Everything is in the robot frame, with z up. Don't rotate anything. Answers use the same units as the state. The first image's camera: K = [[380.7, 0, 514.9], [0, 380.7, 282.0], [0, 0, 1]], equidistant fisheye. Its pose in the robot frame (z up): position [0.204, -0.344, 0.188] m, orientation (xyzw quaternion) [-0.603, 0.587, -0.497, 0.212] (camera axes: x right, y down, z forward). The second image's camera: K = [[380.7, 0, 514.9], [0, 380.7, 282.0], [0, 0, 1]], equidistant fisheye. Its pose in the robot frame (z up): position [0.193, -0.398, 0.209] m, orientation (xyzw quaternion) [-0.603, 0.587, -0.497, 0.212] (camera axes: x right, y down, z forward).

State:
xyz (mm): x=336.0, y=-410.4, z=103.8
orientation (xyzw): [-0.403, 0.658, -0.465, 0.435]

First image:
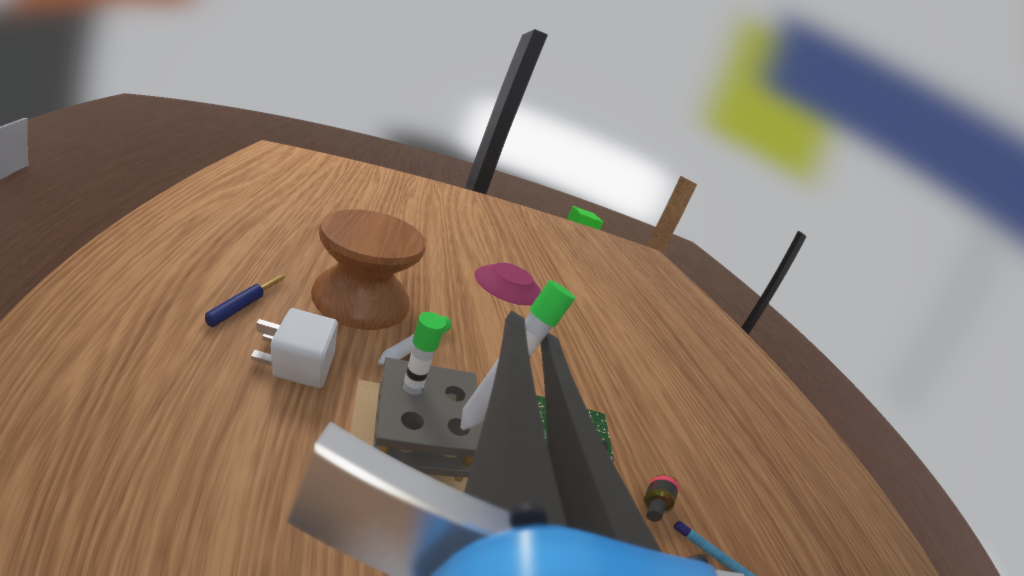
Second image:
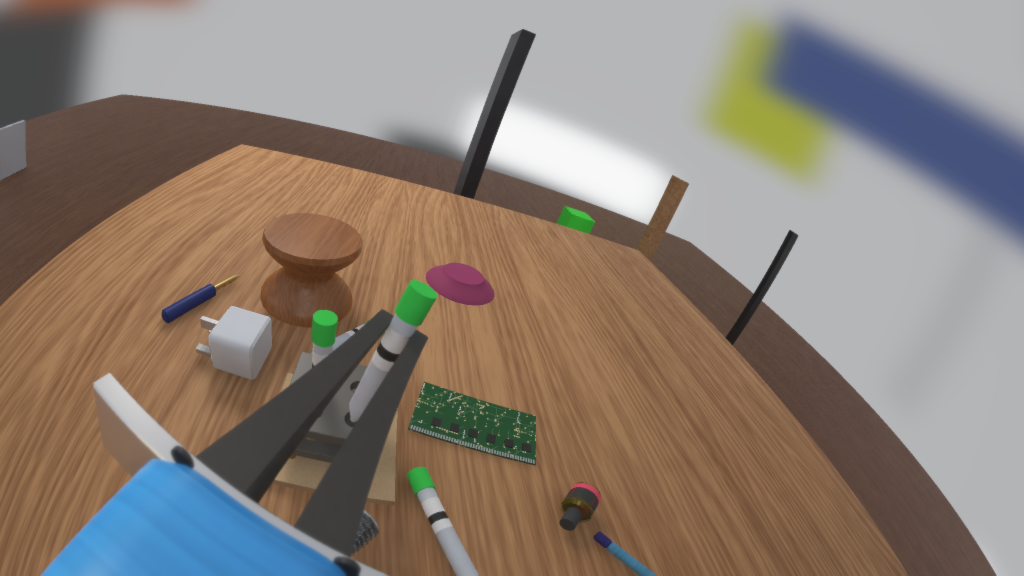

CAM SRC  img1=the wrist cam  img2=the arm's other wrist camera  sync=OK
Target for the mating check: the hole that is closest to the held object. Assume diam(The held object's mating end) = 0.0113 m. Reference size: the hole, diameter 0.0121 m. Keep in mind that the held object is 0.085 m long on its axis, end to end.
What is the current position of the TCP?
x=336.0, y=-410.4, z=103.8
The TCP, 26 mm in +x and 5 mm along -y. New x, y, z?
x=362.0, y=-415.4, z=103.8
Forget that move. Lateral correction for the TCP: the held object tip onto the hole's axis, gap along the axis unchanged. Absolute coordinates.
x=343.7, y=-411.1, z=103.8
